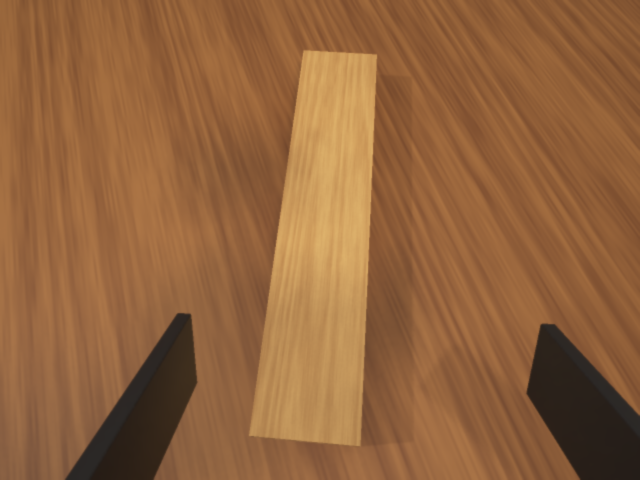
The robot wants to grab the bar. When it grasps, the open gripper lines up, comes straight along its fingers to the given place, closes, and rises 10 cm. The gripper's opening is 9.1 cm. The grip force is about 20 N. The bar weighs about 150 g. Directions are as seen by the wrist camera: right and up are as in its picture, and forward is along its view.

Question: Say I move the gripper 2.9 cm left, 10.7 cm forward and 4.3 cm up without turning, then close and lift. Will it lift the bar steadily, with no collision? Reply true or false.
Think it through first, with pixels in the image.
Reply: Open fingertips: [198, 214] and [375, 218]
Their height above the table: 1.7 cm
Way in: clear.
The fingers overlap it by 2.5 cm from their tips.
Width at the pads: 4.3 cm
Once gripped, the pads press on it head-on.
Weight: about 150 g
Center of mass: [325, 219]
The pads can hold that.
Answer: true

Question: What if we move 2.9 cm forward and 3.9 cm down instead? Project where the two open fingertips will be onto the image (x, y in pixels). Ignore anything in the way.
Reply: [219, 444] and [490, 453]
